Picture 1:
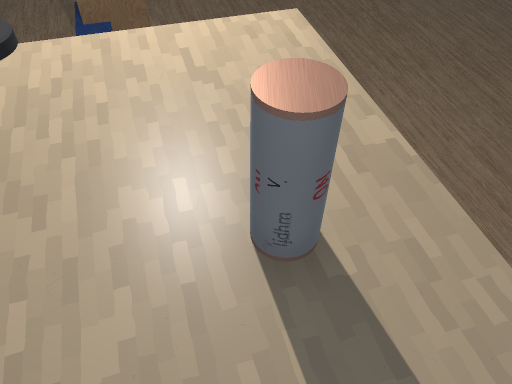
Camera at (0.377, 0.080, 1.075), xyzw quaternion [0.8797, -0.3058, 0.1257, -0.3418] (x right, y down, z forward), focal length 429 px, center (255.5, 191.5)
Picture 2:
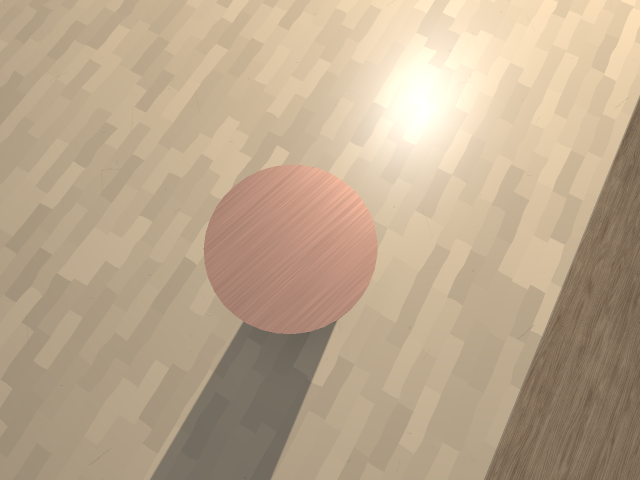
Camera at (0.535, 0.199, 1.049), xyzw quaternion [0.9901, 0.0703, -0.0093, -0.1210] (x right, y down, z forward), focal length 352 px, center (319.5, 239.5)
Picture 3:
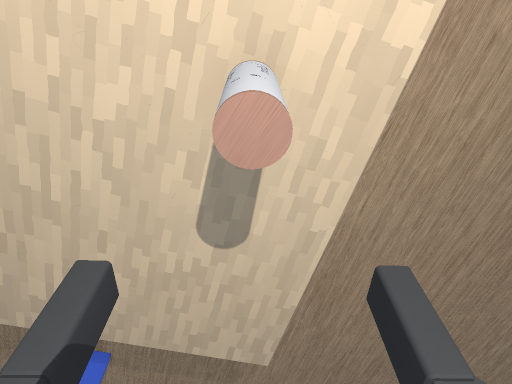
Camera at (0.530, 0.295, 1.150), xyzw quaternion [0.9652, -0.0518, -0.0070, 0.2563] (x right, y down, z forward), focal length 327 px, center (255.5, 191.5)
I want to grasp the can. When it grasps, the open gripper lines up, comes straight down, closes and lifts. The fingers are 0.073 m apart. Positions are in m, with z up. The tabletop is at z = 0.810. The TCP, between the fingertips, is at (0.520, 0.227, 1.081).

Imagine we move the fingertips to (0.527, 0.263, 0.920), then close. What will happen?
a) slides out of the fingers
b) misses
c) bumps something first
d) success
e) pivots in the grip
b

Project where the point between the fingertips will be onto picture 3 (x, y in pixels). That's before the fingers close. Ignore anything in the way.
(251, 62)

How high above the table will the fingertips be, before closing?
0.110 m
